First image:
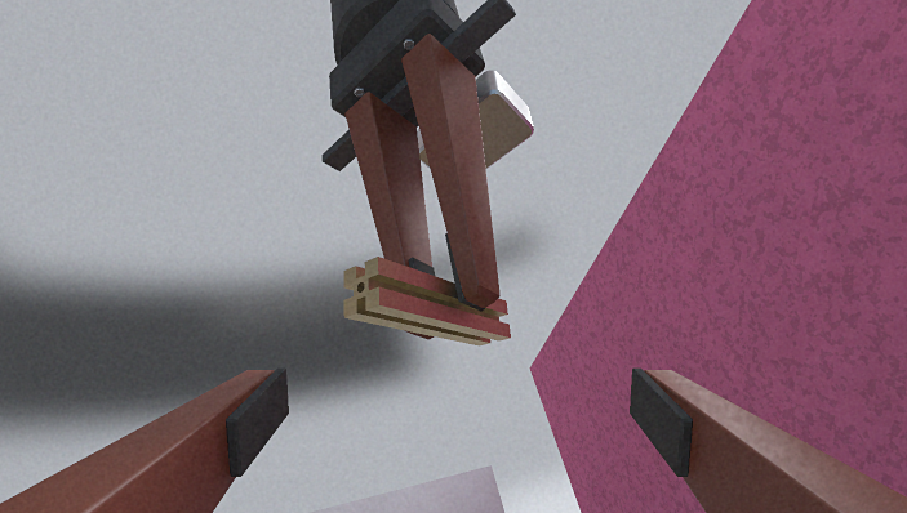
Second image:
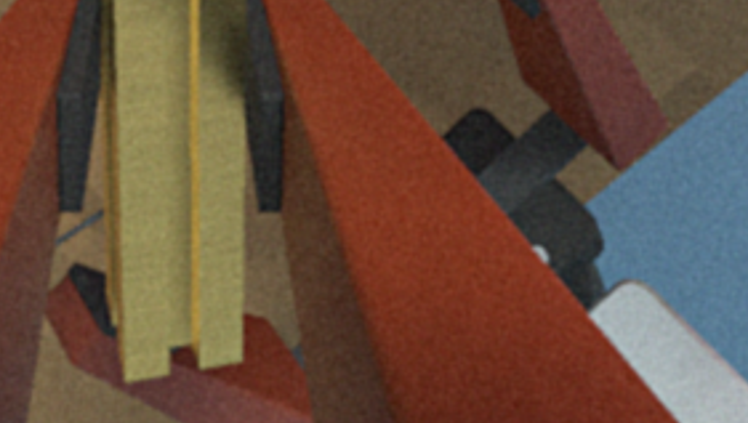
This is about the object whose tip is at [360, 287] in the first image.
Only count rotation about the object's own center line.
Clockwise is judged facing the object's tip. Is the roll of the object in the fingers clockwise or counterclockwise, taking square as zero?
clockwise
